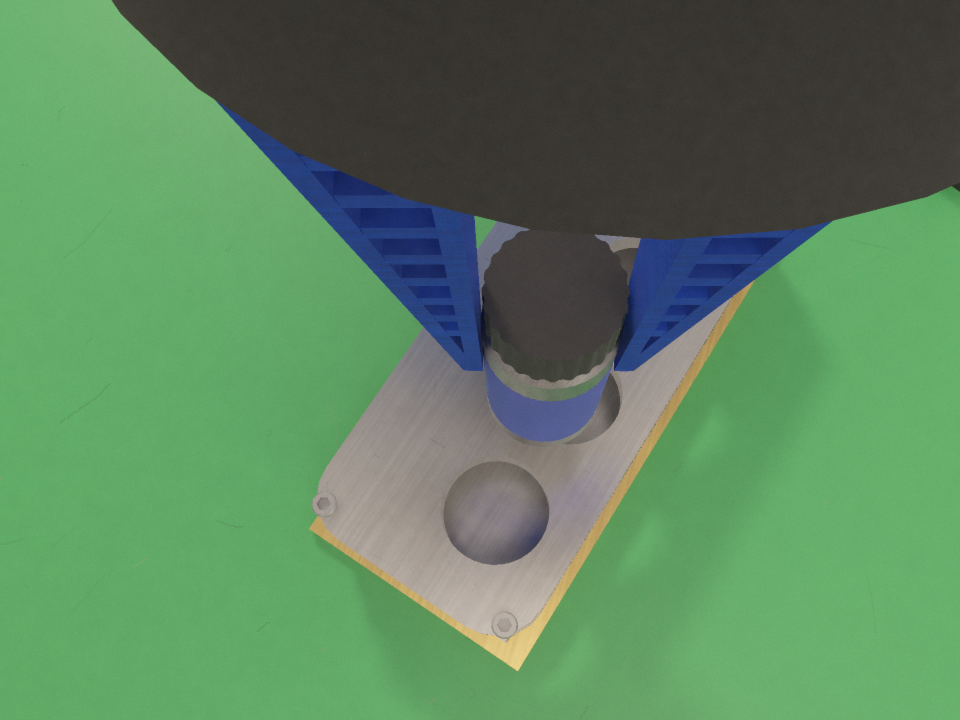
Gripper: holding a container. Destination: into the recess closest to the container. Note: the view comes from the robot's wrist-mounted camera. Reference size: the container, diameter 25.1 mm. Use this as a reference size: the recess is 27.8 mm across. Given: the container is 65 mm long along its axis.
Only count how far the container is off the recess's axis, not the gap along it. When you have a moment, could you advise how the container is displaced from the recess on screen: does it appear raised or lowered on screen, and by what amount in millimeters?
Lowered, 8.7 mm

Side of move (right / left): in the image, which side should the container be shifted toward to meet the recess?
Right

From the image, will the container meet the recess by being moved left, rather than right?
No

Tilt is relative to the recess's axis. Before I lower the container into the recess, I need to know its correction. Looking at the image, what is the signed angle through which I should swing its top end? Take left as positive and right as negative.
2°
